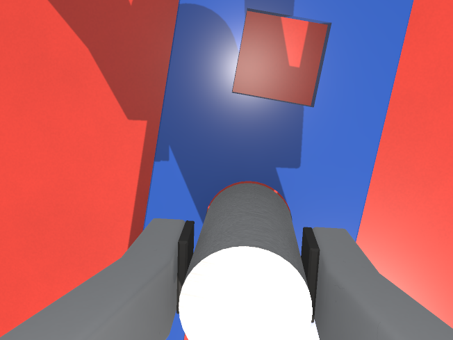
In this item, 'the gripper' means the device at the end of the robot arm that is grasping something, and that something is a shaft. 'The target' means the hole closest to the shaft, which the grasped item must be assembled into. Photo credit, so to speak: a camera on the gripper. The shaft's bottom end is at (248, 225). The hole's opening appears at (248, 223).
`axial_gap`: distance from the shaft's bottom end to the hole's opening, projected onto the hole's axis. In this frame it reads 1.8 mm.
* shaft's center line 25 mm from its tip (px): (247, 253)
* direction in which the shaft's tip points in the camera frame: [0.08, -0.17, 0.98]
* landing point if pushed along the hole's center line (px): (248, 223)
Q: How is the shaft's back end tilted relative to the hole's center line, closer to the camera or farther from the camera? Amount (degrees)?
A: 0°
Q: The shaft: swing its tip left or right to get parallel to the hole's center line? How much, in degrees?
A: 1° left
